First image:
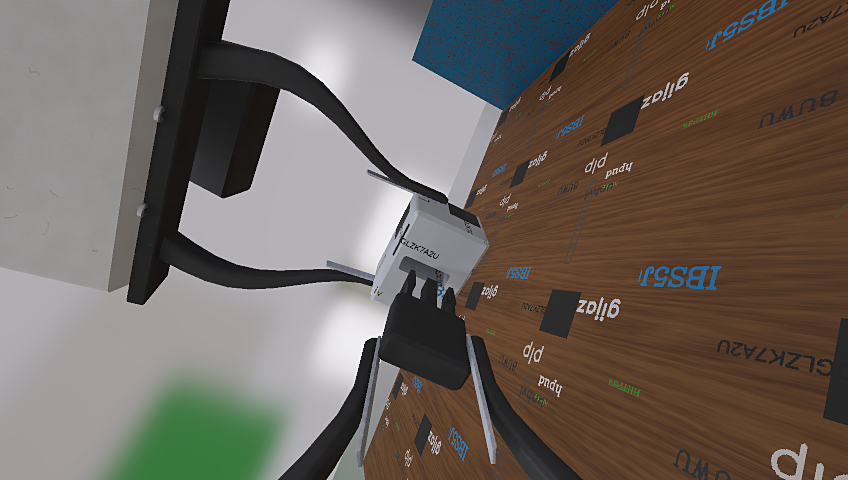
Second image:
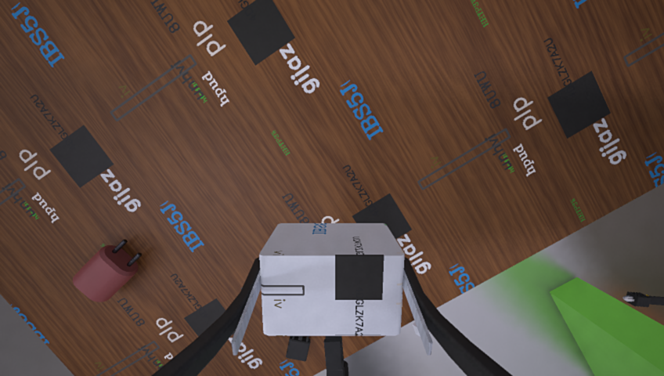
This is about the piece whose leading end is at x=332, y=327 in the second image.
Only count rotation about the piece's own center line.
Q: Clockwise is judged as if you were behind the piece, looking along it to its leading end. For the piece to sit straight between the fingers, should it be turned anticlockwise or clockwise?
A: Anticlockwise
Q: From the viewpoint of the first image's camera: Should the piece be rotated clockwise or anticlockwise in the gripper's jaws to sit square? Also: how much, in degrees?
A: 27 degrees anticlockwise
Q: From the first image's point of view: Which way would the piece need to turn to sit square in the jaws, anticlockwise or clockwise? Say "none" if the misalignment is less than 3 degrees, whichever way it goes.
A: Anticlockwise
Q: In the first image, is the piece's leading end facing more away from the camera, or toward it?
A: Away
